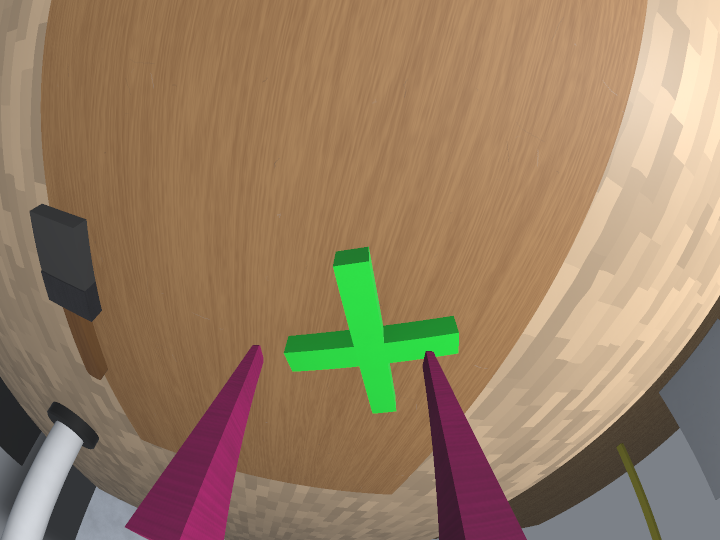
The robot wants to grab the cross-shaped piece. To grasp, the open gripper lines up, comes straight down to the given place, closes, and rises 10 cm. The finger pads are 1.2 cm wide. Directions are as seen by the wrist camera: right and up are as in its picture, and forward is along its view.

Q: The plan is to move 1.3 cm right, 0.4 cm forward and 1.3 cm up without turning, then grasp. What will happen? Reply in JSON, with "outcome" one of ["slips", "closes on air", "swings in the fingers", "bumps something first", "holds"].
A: {"outcome": "bumps something first"}
